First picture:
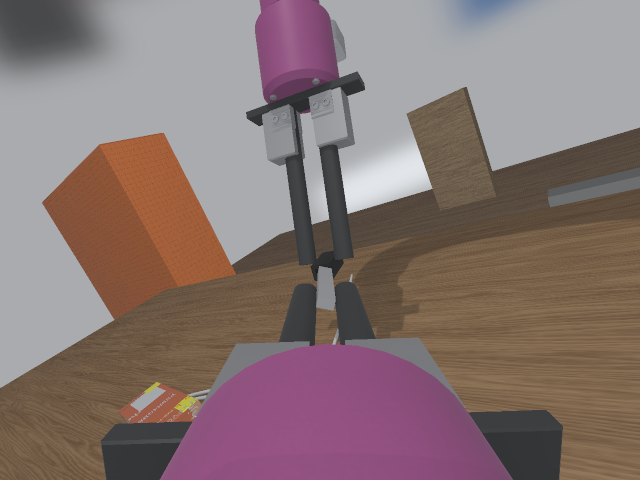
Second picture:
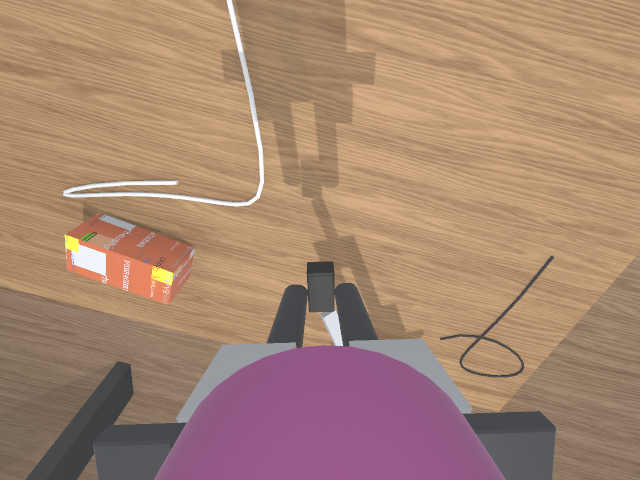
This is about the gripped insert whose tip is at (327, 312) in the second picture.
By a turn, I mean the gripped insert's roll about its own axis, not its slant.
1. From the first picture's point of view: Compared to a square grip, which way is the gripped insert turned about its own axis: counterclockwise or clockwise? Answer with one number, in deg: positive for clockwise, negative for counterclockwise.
13.3
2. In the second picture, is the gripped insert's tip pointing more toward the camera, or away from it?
Toward
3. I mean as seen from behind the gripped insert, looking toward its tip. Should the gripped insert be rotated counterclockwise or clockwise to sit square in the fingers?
Counterclockwise
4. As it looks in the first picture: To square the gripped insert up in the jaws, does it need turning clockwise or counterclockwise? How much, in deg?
Counterclockwise, 13.3 degrees
